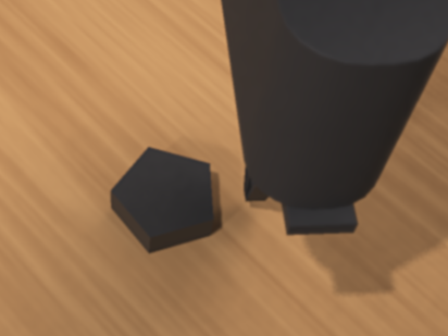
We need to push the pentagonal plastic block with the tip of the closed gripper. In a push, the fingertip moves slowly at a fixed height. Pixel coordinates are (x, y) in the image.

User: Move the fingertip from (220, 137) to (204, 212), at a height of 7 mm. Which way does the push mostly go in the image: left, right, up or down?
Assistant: down

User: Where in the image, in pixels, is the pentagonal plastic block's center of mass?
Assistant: (165, 199)

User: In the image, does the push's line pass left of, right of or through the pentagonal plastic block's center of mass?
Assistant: Right of it

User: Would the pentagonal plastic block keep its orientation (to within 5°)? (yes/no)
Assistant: no
